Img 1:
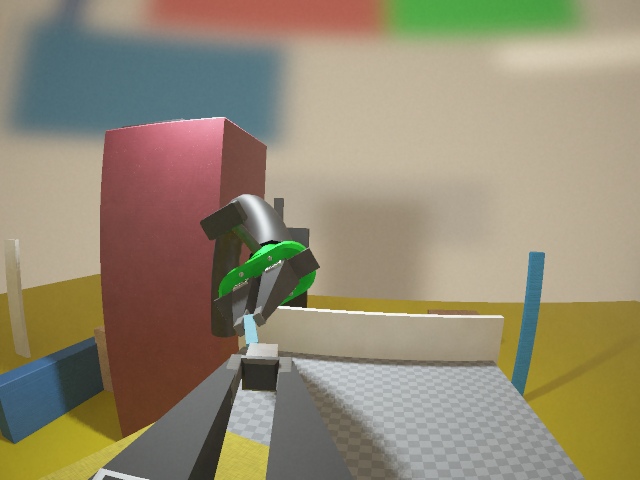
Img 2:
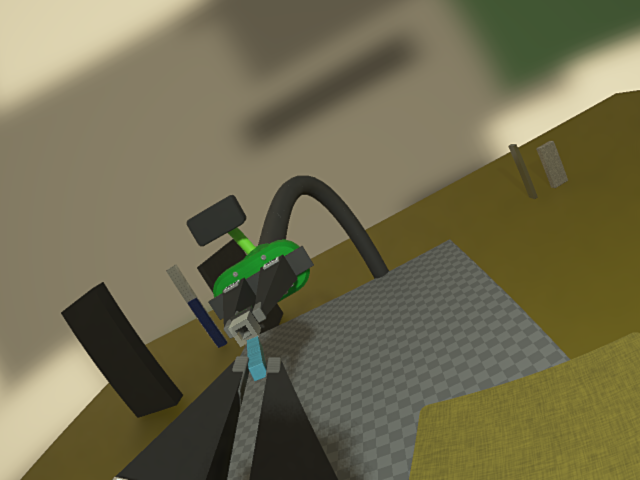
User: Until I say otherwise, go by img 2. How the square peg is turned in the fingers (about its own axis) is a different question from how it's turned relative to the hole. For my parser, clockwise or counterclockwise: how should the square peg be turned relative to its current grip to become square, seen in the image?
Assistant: clockwise
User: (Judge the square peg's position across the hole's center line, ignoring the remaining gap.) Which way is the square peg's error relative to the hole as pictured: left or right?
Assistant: Right
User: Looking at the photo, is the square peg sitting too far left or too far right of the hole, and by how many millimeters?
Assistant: Too far right, 8.5 mm
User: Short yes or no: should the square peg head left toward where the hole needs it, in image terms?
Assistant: Yes
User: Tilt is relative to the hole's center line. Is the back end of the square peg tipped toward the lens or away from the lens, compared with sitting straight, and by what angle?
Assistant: Toward the lens, 9°
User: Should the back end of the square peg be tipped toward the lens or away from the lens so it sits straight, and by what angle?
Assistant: Away from the lens, 9°
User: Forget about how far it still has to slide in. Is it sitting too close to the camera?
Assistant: Yes
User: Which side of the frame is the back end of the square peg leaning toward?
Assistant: Right
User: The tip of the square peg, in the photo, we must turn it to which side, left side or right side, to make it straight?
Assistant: right
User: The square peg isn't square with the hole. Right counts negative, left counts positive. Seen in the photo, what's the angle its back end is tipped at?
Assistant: -6°
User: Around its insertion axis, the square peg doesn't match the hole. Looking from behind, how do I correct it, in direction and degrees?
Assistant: Counter-clockwise by 10°
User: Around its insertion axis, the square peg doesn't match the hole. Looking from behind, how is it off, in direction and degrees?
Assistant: Clockwise by 10°
